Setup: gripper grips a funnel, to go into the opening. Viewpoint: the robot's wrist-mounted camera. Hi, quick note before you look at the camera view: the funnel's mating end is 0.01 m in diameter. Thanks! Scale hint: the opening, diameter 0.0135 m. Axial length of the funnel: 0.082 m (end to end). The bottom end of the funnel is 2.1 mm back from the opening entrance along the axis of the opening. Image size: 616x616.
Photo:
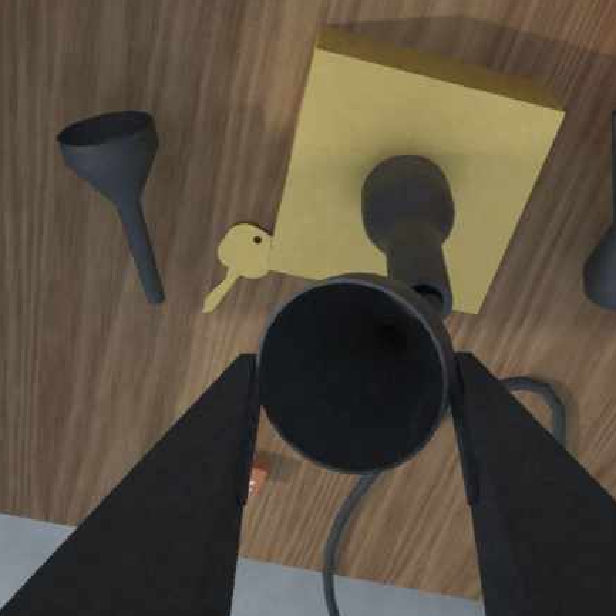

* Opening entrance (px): [421, 303]
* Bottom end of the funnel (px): [429, 307]
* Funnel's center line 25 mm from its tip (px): [411, 322]
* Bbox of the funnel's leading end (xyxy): [416, 294, 443, 320]
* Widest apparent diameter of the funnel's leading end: 27 px
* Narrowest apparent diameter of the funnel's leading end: 26 px
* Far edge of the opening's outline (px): [424, 321]
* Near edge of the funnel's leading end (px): [429, 294]
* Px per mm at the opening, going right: 3.4
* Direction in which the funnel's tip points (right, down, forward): [0.31, -0.12, 0.94]
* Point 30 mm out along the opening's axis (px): [431, 368]
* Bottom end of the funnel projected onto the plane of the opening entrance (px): [429, 303]
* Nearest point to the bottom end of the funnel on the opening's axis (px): [422, 307]
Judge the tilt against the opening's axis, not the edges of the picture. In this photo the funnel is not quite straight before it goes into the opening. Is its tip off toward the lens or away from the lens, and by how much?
Away from the lens, 28°
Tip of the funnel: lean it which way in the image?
Left
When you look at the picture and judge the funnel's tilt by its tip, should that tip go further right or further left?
The tip should go further left.
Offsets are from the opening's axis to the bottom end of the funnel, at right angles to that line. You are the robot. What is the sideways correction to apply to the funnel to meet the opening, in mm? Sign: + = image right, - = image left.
-2.2 mm
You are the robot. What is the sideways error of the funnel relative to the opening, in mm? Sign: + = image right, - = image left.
+2.2 mm
